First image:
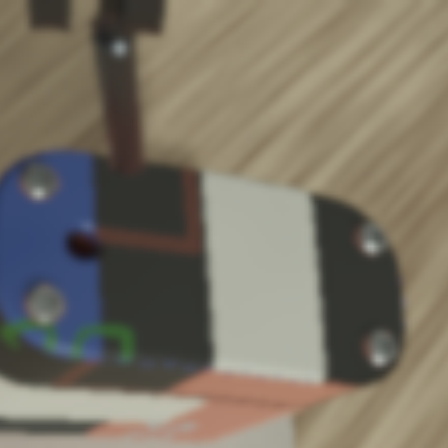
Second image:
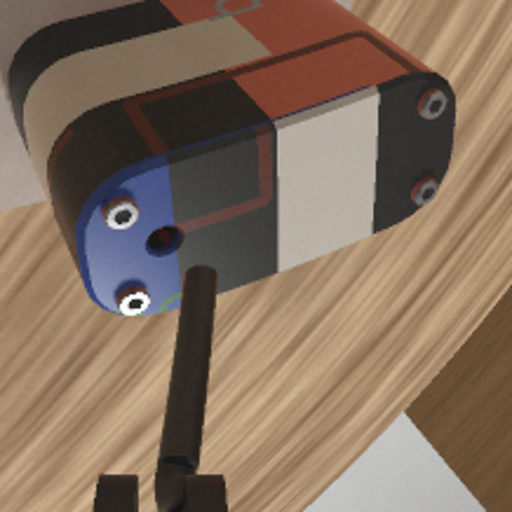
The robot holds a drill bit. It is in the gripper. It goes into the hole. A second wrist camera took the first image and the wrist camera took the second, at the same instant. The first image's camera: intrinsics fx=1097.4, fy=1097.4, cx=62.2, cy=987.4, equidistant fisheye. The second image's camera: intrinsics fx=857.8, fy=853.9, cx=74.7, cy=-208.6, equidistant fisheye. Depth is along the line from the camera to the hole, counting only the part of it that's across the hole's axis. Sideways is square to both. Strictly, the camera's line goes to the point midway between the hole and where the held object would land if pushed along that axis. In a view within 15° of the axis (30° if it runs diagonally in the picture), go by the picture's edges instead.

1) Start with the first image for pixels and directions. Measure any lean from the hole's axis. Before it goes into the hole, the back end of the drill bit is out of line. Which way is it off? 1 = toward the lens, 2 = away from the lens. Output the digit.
1
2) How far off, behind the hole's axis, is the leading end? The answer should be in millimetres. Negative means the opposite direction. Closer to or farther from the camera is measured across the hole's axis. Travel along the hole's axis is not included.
3.6
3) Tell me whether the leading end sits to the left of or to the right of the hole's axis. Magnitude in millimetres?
3.2 mm left
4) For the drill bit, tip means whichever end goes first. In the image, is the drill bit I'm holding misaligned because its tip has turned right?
Yes
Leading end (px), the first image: (127,162)
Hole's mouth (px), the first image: (84,243)
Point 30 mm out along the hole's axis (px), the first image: (215,130)
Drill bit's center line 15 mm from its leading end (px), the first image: (120,93)
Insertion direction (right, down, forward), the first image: [-0.35, -0.26, 0.90]
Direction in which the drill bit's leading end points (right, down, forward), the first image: [0.10, -0.29, 0.95]
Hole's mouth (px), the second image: (164,241)
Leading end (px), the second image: (201,274)
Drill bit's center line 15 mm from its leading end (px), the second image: (189,379)
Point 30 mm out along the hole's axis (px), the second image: (273,415)
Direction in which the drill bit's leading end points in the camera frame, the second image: [0.19, -0.22, 0.96]
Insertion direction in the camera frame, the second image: [-0.26, -0.16, 0.95]
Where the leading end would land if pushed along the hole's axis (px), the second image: (162,211)
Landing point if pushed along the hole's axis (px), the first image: (82,205)
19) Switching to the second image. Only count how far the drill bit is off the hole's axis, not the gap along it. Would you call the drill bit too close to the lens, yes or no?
Yes
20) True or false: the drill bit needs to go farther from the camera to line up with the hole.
True
